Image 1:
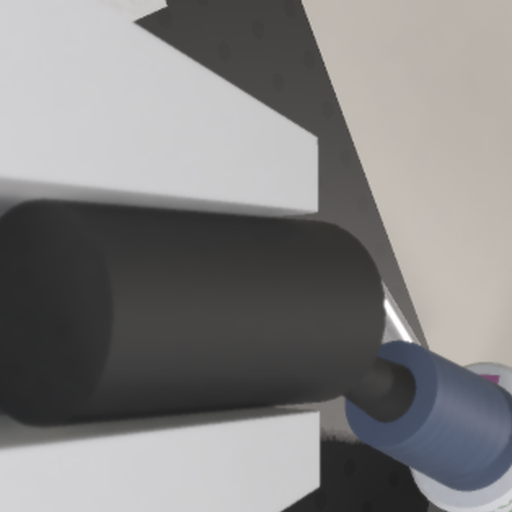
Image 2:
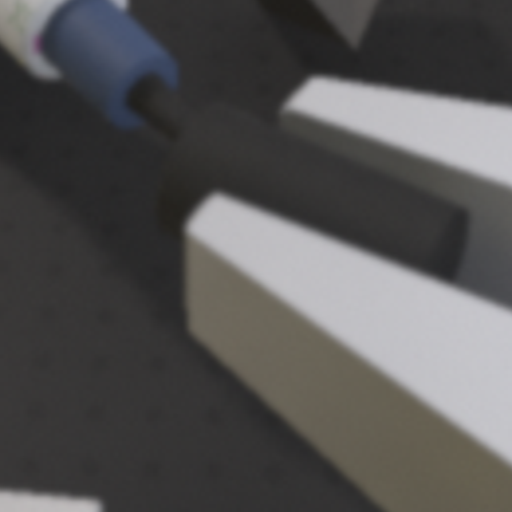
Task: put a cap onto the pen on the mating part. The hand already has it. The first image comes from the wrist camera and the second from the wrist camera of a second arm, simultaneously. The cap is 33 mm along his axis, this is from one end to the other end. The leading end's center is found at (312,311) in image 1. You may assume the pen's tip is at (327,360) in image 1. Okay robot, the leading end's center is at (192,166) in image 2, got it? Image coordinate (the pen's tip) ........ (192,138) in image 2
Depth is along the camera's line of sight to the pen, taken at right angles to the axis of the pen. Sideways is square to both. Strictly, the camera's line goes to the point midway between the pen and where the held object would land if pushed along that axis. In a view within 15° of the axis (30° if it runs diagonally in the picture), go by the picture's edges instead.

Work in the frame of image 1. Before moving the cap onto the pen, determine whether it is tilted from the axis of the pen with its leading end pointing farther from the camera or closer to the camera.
Farther
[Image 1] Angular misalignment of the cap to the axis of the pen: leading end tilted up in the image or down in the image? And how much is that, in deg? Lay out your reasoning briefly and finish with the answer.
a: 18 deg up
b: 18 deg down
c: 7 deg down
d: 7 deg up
Leading end at (312,311)
30 mm back along its center line: (67,312)
If it were straight, that would be at (77,180)
The difference has a component of 120.3 px down in the image
At about 12.99 px/mm, that's 120.3 / 12.99 = 9.3 mm
Its back end leans asin(9.3 / 30) = 18° that way, so its leading end points up in the image
=> a
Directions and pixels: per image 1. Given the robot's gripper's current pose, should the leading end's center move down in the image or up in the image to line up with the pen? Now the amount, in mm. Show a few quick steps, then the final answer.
Leading end at (312,311), pen at (327,360)
Gap along the axis ≈ 4.4 mm
Pushed straight on, it lands at (340,326)
Its miss has a component of 35.8 px up in the image
Scale that way ≈ 10.39 px/mm
Offset = 35.8 / 10.39 = 3.4 mm
=> Down, 3.4 mm
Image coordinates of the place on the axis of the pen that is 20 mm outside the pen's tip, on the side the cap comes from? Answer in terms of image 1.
(186,287)
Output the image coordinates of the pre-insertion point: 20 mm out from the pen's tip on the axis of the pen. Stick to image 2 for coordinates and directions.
(296,236)
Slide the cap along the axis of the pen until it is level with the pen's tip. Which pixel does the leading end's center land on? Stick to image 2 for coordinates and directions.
(171,145)
